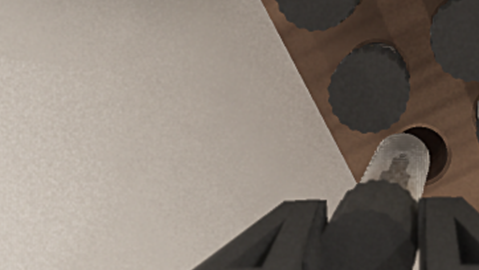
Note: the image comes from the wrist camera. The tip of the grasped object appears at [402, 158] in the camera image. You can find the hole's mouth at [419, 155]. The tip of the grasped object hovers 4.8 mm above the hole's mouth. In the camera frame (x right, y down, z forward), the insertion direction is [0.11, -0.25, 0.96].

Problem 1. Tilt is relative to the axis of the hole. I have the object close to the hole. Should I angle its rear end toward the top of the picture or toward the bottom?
Top
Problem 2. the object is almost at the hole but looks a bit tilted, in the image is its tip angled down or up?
its tip is angled up.
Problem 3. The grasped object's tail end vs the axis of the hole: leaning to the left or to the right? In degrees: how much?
Left, 4°
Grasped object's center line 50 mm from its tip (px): [367, 252]
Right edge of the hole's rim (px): [447, 155]
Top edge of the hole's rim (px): [419, 127]
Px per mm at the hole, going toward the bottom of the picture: 5.3
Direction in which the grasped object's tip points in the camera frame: [0.18, -0.28, 0.94]
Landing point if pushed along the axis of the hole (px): [402, 153]
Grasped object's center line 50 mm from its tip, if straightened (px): [395, 240]
